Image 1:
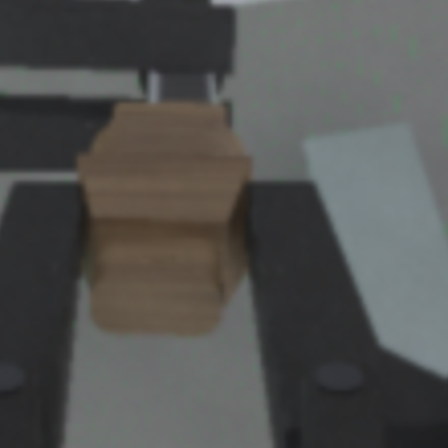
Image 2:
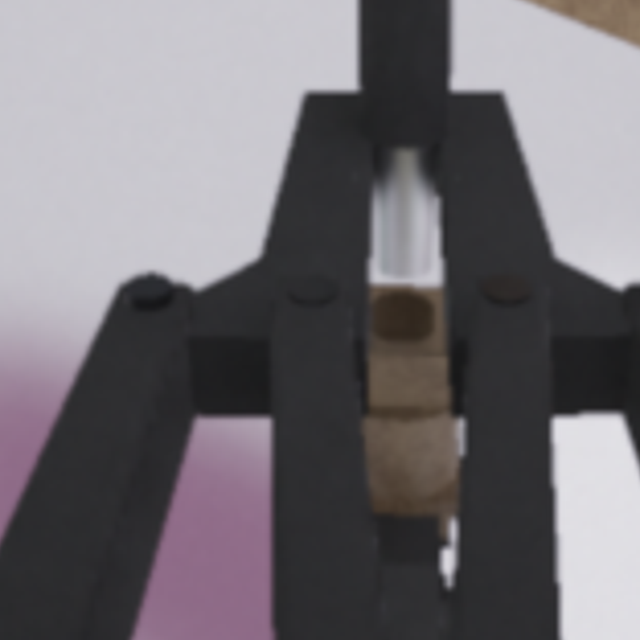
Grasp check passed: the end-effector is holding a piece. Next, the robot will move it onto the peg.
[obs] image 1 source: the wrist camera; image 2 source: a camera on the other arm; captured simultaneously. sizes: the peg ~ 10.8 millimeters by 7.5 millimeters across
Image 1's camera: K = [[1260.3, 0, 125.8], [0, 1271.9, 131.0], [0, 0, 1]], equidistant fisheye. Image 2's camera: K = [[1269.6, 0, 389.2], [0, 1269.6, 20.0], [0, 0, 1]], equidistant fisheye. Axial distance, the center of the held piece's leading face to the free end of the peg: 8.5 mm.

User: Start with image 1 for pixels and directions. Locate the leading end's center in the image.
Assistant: [170, 143]

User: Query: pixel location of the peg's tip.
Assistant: [184, 120]

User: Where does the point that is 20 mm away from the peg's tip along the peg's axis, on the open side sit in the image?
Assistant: [188, 174]

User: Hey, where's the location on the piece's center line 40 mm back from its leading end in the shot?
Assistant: [158, 281]

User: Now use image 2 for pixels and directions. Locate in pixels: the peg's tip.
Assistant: [404, 253]

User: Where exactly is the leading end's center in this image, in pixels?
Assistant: [402, 316]

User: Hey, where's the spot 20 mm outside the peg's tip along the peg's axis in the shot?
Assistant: [403, 371]

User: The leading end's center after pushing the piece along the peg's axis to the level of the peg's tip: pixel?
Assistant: [403, 264]

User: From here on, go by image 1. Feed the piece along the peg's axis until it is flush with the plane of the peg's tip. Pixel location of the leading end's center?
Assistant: [169, 121]

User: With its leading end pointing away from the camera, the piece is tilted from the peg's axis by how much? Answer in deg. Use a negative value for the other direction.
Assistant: -1

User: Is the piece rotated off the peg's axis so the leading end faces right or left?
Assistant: Right

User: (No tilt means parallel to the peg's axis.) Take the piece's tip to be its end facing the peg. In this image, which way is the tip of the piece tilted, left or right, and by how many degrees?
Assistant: Right, 3 degrees

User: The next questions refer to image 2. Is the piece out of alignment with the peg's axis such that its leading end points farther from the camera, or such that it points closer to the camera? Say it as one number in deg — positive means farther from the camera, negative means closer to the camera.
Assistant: 3

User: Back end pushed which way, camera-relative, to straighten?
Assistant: Away from the camera.
